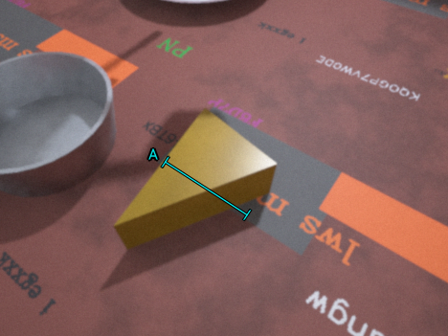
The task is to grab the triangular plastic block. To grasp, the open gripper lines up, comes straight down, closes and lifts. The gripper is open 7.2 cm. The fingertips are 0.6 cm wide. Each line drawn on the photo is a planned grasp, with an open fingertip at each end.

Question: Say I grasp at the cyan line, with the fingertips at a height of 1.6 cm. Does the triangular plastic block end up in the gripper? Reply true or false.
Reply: true
